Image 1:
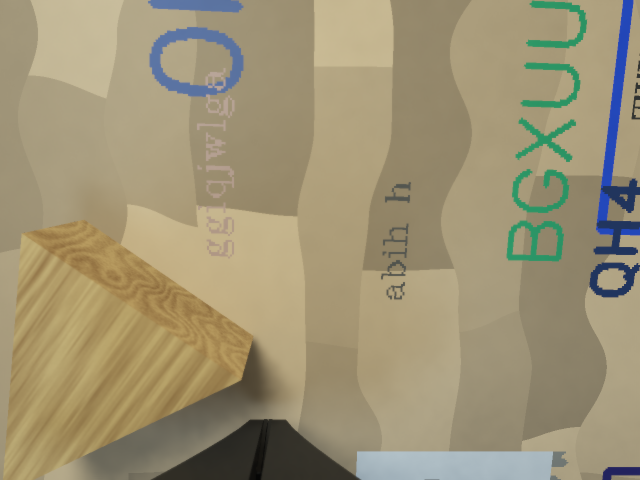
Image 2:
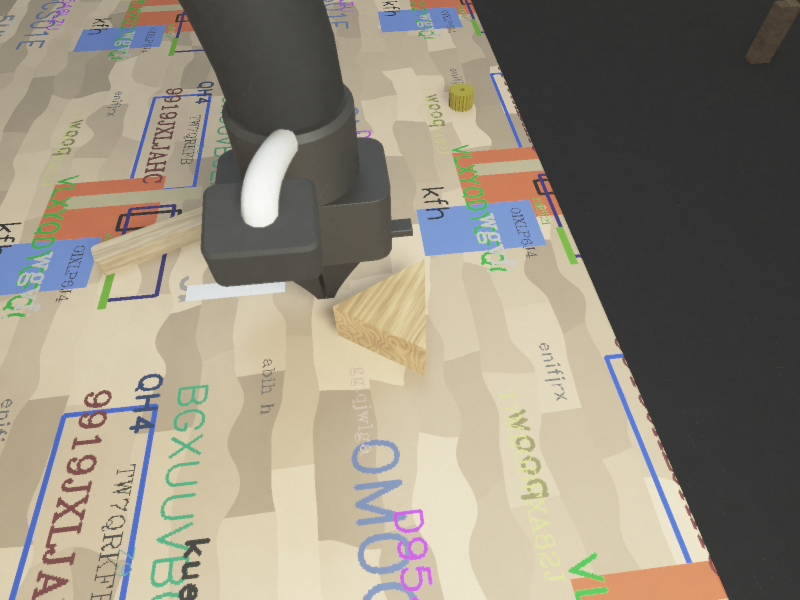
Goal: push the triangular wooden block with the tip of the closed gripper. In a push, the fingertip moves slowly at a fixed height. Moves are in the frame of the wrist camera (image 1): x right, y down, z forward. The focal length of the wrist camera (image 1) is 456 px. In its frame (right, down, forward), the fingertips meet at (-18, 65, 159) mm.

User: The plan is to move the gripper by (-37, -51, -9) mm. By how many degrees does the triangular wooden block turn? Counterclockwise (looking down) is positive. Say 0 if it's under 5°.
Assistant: 58

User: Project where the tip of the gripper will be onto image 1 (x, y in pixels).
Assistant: (153, 283)

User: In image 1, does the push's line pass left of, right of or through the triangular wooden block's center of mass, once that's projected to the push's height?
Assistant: Right of it

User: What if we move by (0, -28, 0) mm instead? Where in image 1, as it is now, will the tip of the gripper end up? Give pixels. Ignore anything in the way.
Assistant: (268, 345)

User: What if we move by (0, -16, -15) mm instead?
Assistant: (262, 393)
